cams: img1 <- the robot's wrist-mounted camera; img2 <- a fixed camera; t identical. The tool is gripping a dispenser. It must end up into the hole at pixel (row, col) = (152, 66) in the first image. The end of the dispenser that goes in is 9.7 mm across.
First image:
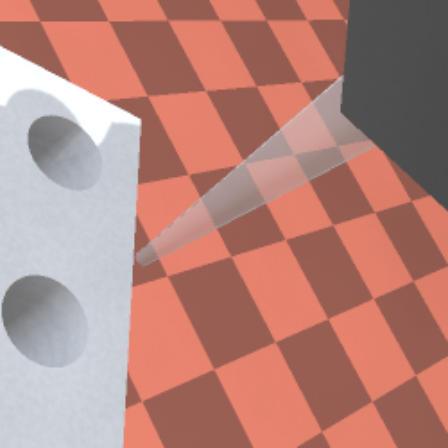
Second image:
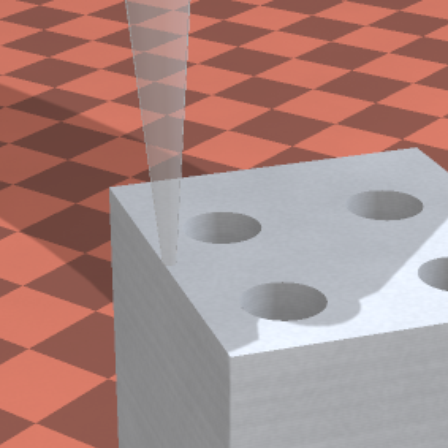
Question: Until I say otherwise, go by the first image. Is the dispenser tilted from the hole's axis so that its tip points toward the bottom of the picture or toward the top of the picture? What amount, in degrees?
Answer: Up, 2°
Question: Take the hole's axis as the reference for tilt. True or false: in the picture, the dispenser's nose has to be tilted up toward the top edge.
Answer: False
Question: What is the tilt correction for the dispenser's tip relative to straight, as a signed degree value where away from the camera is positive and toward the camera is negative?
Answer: -2°
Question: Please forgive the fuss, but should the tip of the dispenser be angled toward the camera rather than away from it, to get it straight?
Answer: Yes
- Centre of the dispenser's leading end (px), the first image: [141, 259]
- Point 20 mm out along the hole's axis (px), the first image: [161, 70]
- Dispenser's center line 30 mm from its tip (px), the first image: [301, 151]
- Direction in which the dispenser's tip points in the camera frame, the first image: [-0.75, 0.52, 0.41]
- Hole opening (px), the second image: [283, 301]
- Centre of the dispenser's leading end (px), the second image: [169, 263]
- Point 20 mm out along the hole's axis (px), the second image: [286, 160]
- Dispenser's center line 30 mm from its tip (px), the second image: [160, 49]
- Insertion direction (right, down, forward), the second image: [0.02, 0.87, 0.49]
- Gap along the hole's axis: 1.6 mm
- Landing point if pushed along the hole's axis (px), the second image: [169, 273]
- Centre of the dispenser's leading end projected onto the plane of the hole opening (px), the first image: [134, 264]
